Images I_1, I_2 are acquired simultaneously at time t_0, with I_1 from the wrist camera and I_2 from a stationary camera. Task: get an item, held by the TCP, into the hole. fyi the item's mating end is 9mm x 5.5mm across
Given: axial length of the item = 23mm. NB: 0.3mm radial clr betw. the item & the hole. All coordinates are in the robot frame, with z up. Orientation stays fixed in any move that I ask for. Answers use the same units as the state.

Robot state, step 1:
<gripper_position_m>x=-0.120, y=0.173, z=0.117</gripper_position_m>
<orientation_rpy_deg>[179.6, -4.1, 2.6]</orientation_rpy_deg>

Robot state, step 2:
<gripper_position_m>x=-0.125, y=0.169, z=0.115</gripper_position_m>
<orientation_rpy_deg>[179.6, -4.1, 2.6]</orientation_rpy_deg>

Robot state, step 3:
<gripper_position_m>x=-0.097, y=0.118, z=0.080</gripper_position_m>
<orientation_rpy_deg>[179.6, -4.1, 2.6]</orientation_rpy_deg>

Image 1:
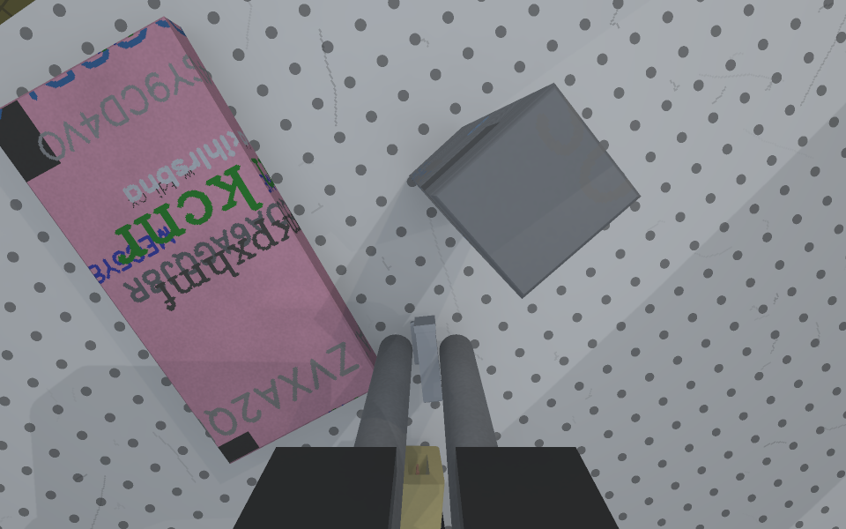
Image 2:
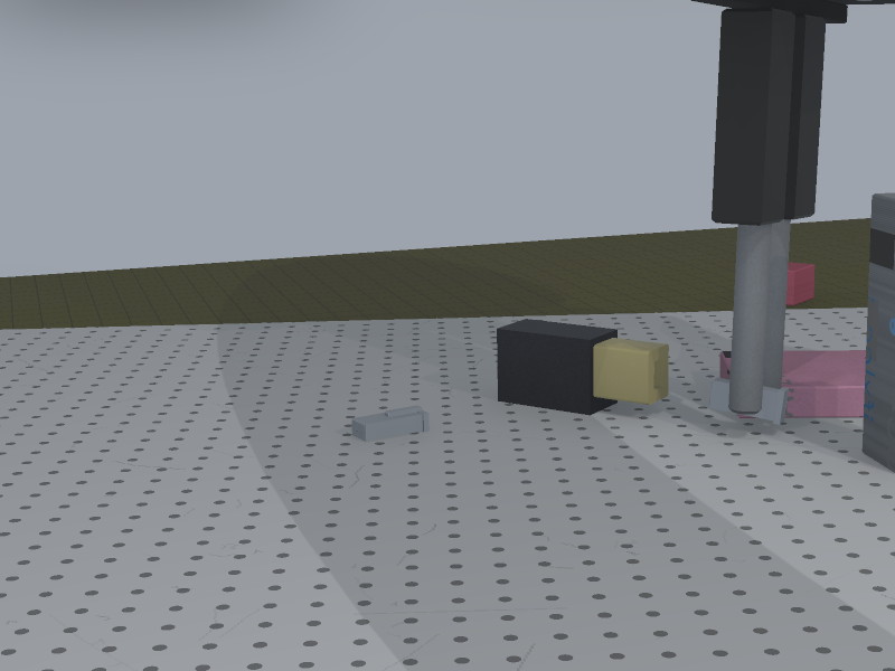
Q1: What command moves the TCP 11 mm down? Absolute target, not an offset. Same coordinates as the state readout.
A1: x=-0.097, y=0.118, z=0.069
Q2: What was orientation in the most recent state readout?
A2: [179.6, -4.1, 2.6]
